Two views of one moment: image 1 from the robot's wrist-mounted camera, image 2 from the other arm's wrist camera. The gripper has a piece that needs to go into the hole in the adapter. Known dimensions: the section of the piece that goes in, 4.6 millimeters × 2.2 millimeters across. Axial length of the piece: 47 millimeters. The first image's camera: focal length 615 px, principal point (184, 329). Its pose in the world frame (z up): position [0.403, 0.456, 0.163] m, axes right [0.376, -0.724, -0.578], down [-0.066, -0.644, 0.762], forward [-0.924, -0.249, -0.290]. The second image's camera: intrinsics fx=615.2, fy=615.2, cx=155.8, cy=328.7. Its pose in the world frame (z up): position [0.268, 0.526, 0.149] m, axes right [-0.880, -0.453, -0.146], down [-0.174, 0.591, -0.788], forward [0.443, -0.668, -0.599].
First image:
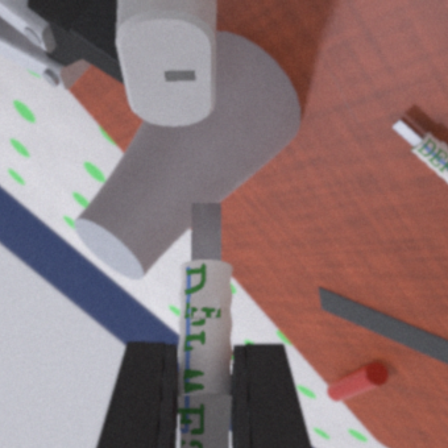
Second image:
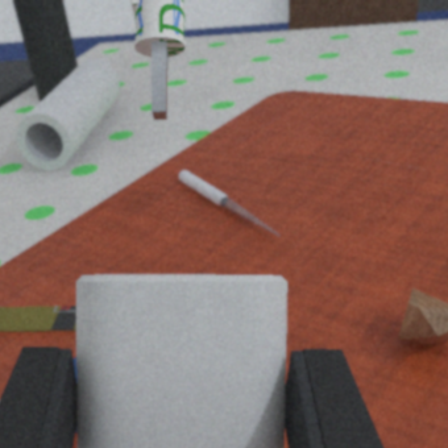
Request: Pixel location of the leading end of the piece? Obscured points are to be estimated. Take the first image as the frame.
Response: (206, 205)
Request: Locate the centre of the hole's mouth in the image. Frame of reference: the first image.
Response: (180, 76)
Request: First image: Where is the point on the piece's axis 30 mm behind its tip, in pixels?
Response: (204, 394)
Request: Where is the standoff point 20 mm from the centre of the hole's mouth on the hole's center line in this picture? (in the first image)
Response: (177, 182)
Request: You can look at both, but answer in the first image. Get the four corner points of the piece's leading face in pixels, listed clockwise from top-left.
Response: (191, 202), (221, 202), (220, 208), (191, 208)
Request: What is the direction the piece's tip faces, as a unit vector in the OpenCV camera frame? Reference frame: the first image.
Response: [0.02, -0.97, 0.23]
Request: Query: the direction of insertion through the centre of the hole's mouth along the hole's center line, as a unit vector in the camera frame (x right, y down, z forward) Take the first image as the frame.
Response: [0.02, -0.97, 0.23]
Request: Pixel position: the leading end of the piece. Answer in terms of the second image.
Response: (159, 115)
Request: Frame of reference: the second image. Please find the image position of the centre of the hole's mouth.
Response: (174, 276)
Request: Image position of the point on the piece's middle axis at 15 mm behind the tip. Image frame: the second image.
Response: (160, 17)
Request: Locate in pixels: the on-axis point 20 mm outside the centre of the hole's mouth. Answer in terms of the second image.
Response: (175, 142)
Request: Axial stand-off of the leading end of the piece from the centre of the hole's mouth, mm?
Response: 25.3 mm
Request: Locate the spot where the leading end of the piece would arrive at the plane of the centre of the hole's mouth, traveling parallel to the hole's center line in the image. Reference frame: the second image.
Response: (158, 277)
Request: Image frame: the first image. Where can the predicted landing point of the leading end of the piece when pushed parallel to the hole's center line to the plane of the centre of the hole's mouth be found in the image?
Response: (207, 66)
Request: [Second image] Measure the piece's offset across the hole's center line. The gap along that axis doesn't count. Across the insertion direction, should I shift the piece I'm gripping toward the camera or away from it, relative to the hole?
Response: I should shift it toward the camera.
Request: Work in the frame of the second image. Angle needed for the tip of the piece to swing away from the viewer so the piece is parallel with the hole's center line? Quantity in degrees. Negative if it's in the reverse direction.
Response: 0.0
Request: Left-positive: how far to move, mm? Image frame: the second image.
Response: -2.4 mm
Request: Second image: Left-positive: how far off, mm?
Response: 2.4 mm
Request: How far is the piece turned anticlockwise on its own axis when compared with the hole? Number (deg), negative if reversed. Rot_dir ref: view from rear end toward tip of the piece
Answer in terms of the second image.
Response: -1.2
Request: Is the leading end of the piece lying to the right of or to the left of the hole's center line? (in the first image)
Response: Right
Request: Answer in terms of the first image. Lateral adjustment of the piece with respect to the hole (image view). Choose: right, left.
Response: Left
